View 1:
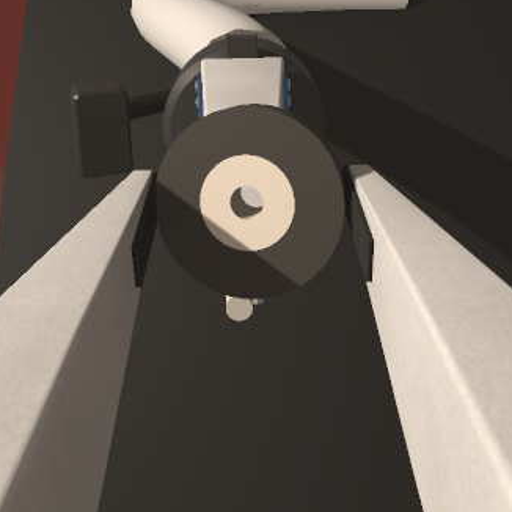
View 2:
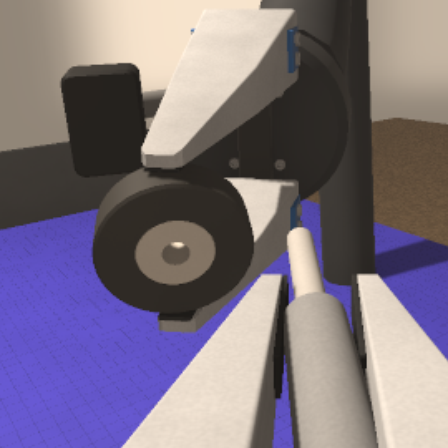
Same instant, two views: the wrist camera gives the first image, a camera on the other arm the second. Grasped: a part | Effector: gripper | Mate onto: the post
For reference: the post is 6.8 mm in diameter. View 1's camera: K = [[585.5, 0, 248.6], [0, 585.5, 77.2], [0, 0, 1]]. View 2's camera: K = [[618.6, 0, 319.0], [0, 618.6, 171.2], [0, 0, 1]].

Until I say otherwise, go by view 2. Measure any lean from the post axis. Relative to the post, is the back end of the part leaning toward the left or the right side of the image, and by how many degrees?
Toward the left side, 9 degrees

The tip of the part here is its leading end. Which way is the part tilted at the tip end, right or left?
Right

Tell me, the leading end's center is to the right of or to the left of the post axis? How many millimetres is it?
left, 32 mm

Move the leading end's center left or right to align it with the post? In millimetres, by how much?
right, 32 mm

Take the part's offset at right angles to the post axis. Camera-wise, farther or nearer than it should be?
Farther

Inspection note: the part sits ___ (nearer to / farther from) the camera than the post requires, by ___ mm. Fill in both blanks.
Farther from, 7 mm

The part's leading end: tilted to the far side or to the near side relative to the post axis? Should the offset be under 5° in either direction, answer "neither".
far side

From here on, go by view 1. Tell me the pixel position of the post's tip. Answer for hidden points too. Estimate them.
(239, 308)

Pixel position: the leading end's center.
(256, 191)

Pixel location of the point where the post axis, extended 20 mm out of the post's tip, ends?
(238, 356)

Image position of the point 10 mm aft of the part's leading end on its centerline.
(248, 200)

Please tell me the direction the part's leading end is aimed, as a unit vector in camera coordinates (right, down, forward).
[0.18, 0.00, 0.98]

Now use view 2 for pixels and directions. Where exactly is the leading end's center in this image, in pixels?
(176, 253)

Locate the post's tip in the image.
(299, 239)

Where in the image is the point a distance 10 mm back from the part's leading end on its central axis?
(174, 232)

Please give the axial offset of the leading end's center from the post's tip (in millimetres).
5 mm

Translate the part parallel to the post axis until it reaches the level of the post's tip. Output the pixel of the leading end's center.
(173, 262)

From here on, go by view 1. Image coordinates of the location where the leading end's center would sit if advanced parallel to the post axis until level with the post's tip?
(255, 184)

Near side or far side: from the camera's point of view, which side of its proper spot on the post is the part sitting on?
Near side

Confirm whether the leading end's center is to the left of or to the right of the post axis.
right
